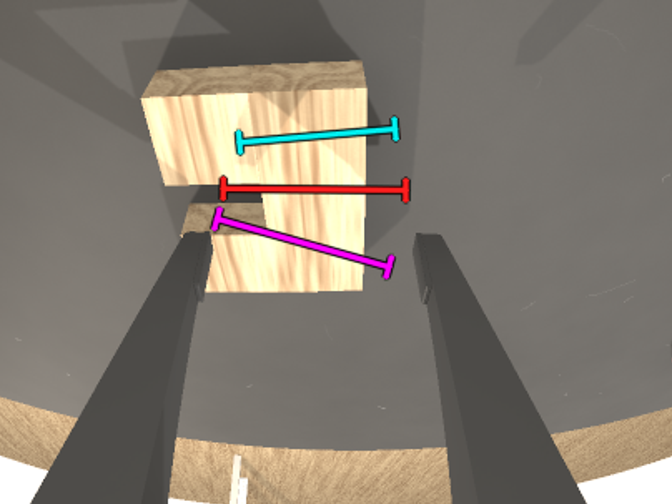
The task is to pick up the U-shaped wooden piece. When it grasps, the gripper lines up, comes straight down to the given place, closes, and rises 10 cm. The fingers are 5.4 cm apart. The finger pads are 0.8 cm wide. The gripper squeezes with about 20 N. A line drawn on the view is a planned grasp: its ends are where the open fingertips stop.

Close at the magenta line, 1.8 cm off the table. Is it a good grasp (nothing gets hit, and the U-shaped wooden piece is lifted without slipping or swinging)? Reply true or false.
false
